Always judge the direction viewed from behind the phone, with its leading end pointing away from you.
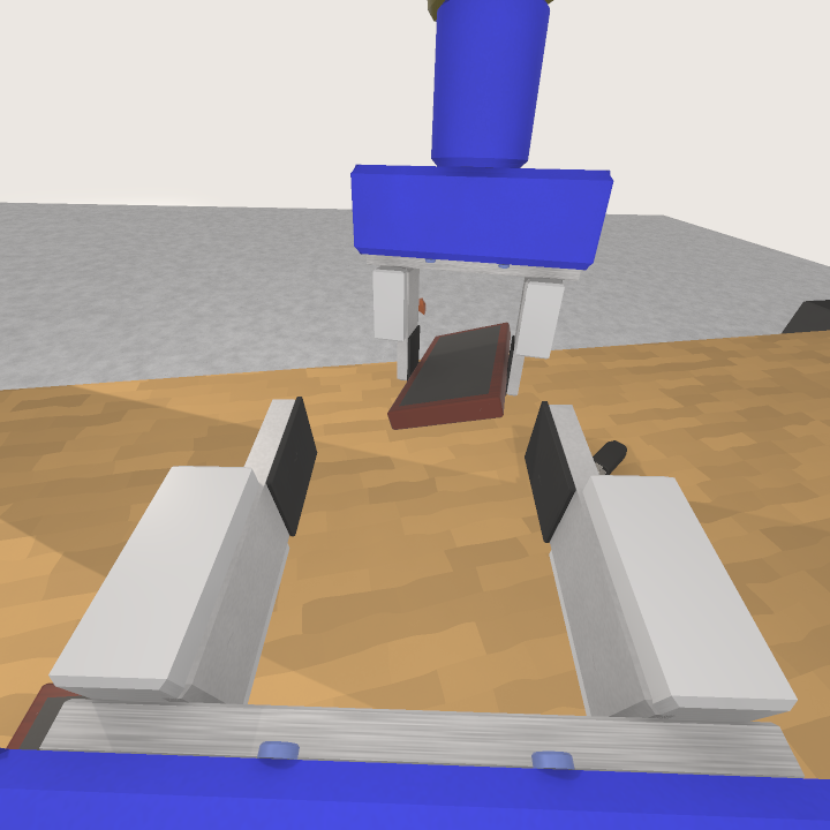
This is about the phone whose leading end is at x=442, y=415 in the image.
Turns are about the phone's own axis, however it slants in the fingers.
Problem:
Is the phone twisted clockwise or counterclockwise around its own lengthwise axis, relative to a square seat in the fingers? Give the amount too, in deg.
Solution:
Clockwise, 18°
